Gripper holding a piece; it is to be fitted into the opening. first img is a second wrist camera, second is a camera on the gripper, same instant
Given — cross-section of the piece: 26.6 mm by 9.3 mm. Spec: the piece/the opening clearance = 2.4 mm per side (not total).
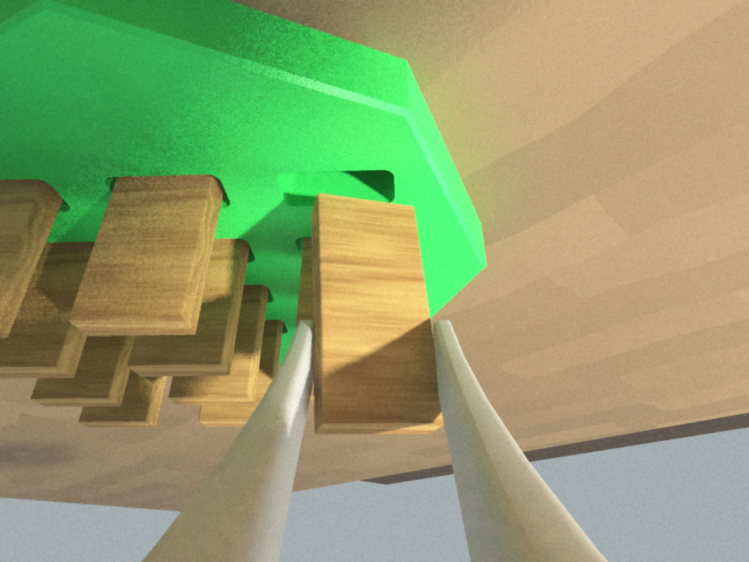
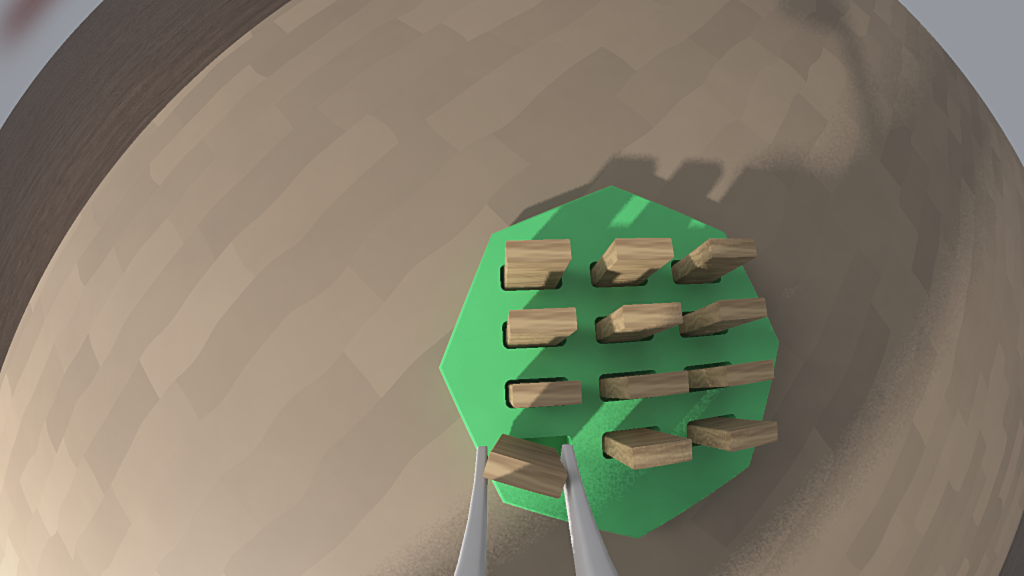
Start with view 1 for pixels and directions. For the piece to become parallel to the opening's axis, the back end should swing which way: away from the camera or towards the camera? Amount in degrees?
0°
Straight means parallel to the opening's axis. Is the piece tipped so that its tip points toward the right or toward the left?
Its tip points toward the left.
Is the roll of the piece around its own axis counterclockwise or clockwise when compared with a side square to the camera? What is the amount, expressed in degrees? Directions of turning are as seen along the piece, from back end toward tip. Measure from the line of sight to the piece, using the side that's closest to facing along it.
clockwise, 19°
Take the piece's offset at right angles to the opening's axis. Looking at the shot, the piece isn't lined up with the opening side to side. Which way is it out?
Right
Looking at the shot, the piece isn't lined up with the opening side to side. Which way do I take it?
Left
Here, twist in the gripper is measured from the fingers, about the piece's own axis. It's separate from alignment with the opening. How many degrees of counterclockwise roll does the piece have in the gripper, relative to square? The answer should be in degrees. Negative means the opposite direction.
-17
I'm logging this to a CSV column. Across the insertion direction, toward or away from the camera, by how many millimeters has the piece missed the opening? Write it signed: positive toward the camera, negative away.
-1.2
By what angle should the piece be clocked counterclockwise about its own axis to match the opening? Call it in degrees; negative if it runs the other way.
19
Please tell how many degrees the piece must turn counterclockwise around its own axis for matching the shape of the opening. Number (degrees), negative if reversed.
19
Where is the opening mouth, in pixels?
(336, 188)
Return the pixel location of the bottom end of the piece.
(362, 210)
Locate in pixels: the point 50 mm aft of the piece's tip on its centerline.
(377, 392)
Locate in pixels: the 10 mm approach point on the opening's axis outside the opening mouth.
(335, 218)
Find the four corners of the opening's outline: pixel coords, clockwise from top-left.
(274, 172), (394, 169), (394, 204), (284, 206)
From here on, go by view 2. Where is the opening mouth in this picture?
(540, 451)
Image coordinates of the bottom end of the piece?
(526, 450)
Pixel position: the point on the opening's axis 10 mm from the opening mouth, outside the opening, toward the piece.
(542, 454)
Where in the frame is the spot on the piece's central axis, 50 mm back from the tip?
(525, 471)
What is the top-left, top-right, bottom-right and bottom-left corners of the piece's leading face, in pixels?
(501, 433), (556, 448), (550, 467), (496, 451)
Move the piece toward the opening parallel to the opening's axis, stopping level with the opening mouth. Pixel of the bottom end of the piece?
(525, 448)
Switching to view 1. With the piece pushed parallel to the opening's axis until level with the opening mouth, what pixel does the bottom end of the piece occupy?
(363, 192)
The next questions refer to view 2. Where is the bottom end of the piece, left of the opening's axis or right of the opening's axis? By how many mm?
left, 7.1 mm
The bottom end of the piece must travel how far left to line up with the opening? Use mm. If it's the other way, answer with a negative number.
-7.1
